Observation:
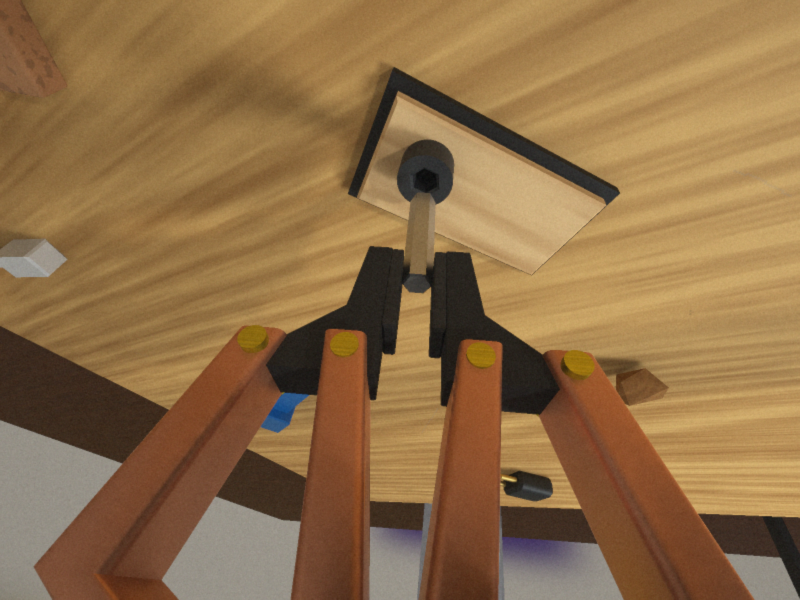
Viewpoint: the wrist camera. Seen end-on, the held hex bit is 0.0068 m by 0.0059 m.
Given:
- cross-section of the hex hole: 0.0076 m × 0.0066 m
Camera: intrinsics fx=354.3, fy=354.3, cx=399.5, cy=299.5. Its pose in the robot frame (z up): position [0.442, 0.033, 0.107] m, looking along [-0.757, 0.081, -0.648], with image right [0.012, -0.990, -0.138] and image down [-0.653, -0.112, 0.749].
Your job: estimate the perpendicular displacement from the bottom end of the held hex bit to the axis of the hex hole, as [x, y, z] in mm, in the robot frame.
[1.4, 0.4, 0.0]

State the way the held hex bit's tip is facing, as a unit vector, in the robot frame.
[0.01, 0.05, -1.00]

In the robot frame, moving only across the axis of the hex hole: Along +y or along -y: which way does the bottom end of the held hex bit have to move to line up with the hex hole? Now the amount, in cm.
+y, 0.04 cm

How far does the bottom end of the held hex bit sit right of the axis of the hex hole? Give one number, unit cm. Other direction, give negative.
0.05

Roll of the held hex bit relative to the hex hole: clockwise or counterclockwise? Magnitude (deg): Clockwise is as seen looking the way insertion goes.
counterclockwise, 22°

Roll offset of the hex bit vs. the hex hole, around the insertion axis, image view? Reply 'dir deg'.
ccw 22

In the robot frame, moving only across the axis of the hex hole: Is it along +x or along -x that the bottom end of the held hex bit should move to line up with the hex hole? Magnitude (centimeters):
+x, 0.14 cm

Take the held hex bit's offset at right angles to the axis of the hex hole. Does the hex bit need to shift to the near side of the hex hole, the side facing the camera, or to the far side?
near

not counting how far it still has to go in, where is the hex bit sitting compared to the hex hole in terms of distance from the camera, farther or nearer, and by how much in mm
farther, 1.4 mm

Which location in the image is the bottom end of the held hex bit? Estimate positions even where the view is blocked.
x=423, y=201

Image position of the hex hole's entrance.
x=424, y=182

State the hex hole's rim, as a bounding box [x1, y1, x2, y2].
[412, 170, 436, 193]

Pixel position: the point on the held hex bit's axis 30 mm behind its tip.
x=417, y=282

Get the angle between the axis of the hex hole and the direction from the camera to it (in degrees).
31°

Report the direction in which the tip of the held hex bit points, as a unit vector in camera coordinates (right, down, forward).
[0.08, -0.76, 0.65]

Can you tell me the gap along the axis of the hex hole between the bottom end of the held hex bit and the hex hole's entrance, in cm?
0.72 cm

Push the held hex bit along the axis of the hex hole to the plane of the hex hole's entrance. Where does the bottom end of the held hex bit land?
x=425, y=186

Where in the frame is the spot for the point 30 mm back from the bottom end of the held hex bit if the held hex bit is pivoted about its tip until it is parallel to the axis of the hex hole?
x=409, y=281
